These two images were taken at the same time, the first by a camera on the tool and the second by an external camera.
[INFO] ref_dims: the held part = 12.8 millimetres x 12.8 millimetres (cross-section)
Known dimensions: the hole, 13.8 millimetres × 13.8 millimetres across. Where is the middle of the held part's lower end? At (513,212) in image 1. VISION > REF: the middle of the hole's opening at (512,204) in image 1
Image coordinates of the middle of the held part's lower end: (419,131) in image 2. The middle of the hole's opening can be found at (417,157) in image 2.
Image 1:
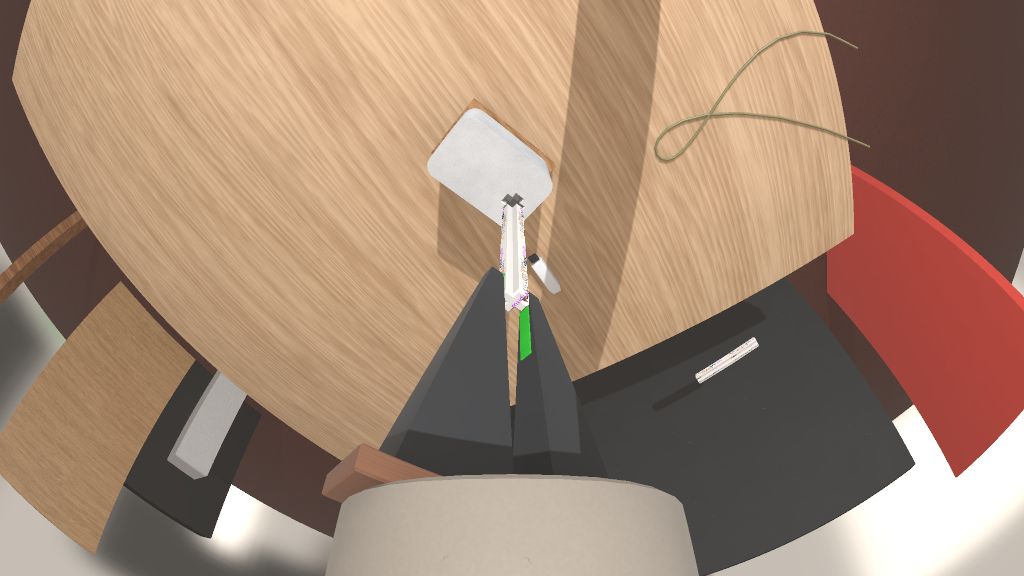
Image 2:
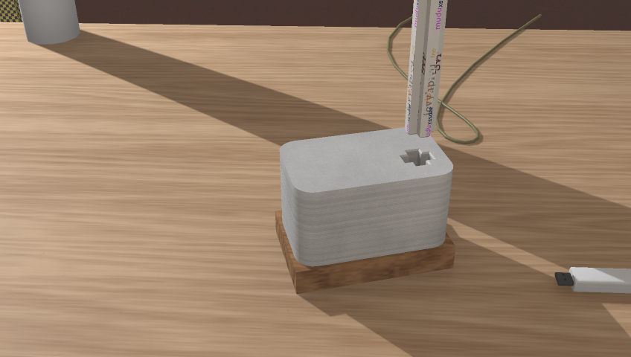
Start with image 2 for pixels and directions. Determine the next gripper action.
It's lined up and straight, so push it straight in.
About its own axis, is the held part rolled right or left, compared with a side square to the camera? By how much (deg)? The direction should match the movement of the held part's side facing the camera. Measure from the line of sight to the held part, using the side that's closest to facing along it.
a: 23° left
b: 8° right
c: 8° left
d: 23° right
d
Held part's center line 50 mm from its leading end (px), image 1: (513,252)
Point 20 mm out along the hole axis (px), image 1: (513,216)
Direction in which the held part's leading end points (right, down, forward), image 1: [0.00, -0.58, 0.81]
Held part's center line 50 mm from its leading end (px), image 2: (428,27)
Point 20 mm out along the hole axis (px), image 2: (420,119)
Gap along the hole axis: 13.4 mm
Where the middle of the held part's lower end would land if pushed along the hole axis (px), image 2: (417,157)
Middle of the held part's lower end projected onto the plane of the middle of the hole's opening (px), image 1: (512,204)
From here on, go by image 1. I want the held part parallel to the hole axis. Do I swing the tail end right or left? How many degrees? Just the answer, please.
0°
